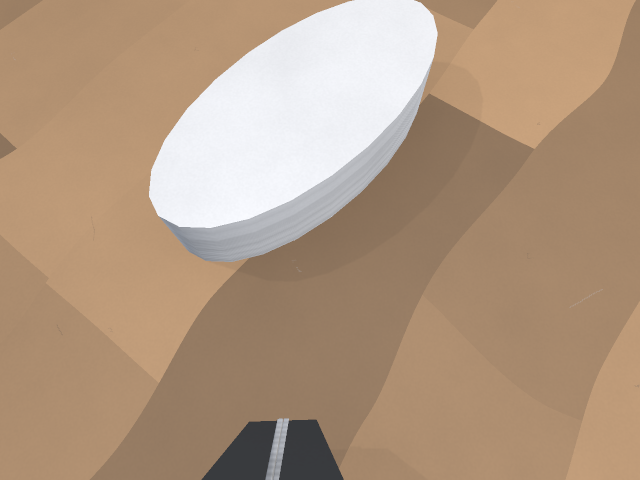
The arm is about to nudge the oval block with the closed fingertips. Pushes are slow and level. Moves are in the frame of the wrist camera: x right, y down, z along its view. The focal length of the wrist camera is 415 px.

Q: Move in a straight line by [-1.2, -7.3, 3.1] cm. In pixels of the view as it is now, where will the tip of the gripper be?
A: [255, 156]

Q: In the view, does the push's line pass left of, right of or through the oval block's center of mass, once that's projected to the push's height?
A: Left of it

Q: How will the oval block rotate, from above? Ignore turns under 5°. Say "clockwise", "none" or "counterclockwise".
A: clockwise
